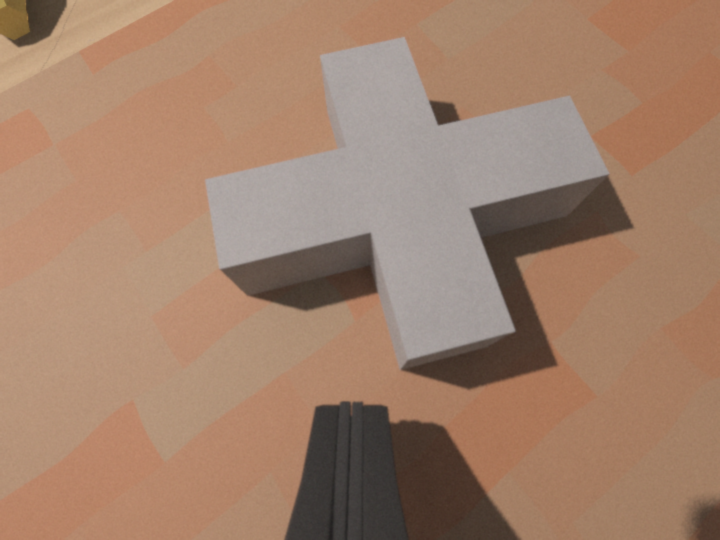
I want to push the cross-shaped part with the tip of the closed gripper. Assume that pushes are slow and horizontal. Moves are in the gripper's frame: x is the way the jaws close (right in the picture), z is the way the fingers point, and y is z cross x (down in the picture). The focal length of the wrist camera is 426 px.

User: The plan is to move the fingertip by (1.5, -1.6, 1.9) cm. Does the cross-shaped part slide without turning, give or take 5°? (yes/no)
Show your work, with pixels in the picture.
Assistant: The push goes from (352, 423) to (421, 305).
In the picture, it goes mostly up.
The center of mass is at (402, 199).
The push's line passes right of the center of mass.
Pushing up, right of the center of mass, turns it counterclockwise.
Answer: no

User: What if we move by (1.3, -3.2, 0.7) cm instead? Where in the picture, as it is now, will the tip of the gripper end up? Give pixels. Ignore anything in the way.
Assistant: (419, 271)

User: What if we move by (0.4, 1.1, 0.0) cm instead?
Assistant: (372, 457)

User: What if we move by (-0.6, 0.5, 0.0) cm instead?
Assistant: (324, 440)

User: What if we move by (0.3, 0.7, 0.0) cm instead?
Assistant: (368, 446)
